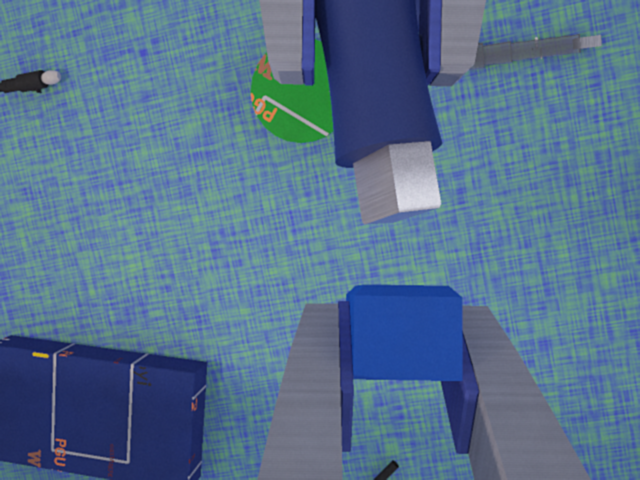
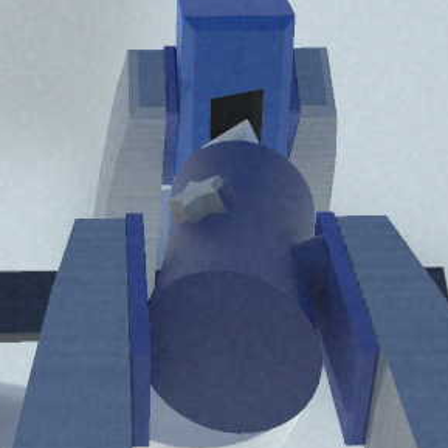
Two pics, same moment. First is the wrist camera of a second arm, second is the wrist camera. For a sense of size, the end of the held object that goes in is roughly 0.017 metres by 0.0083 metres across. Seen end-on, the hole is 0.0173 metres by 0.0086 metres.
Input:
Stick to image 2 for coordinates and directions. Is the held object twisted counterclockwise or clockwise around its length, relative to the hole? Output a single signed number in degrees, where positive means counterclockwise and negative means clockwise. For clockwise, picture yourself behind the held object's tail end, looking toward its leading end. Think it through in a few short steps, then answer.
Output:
Across its leading end, its midline runs from (221, 181) to (268, 163)
Matched to the hole, that would run from (219, 170) to (270, 174)
So it's rolled about 26° counterclockwise
Answer: 26

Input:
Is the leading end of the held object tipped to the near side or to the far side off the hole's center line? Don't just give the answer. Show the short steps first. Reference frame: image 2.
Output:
Leading end at (244, 172)
30 mm back along its center line: (235, 272)
If it were straight, that would be at (273, 277)
The difference has a component of 12.6 px to the near side
At about 6.51 px/mm, that's 12.6 / 6.51 = 1.9 mm
Its tail end leans asin(1.9 / 30) = 4° that way, so its leading end points to the far side
Answer: Far side

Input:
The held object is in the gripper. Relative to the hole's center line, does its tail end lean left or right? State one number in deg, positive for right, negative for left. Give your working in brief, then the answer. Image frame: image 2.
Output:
Leading end at (244, 172)
30 mm back along its center line: (235, 272)
If it were straight, that would be at (273, 277)
The difference has a component of 34.4 px left
At about 7.74 px/mm, that's 34.4 / 7.74 = 4.4 mm
Its tail end leans asin(4.4 / 30) = 8° that way, so its leading end points right
Answer: -8
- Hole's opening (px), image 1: (398, 285)
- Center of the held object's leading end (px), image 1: (398, 217)
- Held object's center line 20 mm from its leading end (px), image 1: (382, 117)
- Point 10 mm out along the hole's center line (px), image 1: (398, 233)
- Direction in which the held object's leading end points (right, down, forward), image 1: [0.15, 0.98, -0.10]
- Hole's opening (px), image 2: (235, 136)
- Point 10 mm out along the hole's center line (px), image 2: (242, 163)
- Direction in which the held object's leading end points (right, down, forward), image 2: [0.17, -0.39, 0.91]
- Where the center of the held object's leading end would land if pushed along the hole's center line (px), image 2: (235, 136)
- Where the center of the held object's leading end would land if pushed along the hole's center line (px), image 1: (397, 285)
